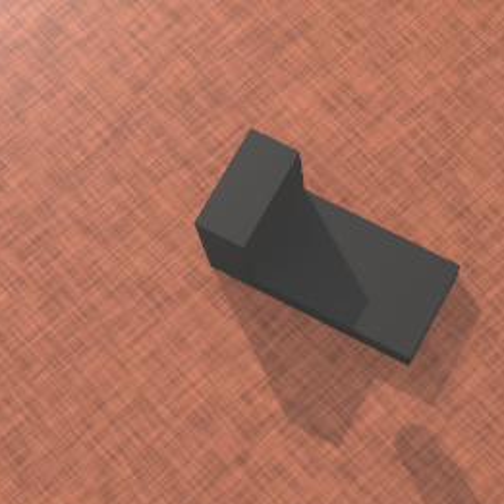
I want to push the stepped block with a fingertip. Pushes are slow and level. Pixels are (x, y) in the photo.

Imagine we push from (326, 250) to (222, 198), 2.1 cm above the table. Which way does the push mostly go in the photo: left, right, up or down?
left

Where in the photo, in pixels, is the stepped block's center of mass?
(301, 242)

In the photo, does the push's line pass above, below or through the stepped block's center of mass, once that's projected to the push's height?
Through it

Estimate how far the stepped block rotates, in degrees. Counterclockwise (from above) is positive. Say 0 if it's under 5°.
0
